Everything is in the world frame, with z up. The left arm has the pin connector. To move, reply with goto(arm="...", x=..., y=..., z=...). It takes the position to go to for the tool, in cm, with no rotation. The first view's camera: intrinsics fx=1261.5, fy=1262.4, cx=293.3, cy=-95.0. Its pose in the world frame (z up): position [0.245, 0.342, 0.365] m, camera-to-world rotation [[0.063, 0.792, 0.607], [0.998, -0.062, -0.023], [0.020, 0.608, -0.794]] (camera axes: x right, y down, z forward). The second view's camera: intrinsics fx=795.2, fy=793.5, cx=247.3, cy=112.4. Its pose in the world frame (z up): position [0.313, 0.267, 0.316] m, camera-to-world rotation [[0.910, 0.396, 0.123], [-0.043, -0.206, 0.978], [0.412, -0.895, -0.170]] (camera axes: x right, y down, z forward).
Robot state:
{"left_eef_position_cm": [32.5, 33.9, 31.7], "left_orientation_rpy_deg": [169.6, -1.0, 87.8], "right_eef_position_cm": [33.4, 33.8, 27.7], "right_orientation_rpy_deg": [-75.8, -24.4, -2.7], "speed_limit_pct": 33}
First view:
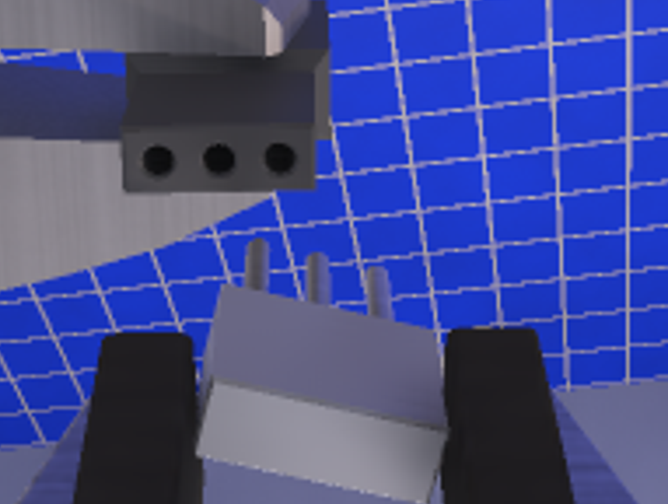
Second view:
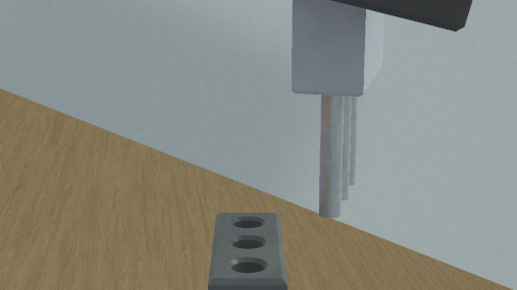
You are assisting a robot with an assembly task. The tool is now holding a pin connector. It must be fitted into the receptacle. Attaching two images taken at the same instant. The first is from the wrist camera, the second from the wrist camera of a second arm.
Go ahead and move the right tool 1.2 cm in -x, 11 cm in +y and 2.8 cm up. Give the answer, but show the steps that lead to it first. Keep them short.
Now at [33.4, 33.8, 27.7]
Move by [-1.2, 11.0, 2.8]
x: 33.4 - 1.2 = 32.2
y: 33.8 + 11.0 = 44.8
z: 27.7 + 2.8 = 30.5
So: goto(arm="right", x=32.2, y=44.8, z=30.5)
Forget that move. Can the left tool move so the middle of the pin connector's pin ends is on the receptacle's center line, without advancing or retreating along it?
goto(arm="left", x=31.7, y=33.1, z=31.3)
